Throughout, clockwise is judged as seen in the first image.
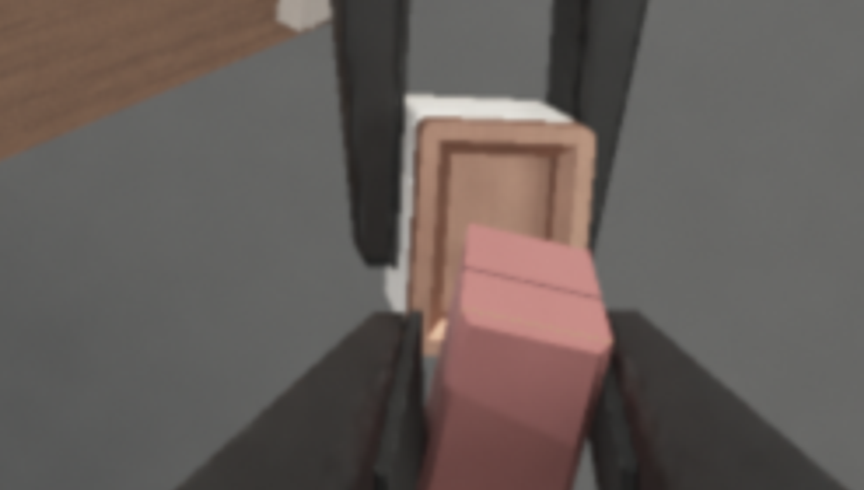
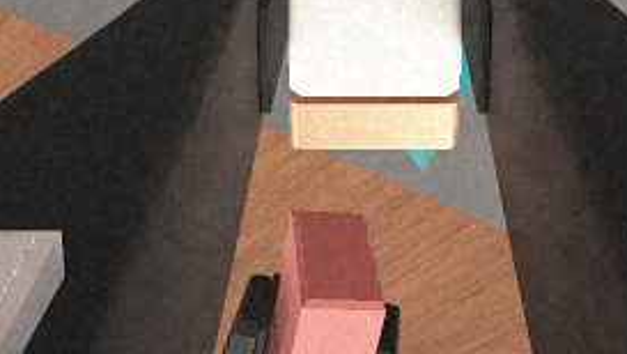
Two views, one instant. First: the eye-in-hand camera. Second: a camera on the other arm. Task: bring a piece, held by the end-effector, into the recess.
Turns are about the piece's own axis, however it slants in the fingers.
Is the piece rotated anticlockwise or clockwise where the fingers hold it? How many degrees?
14 deg clockwise
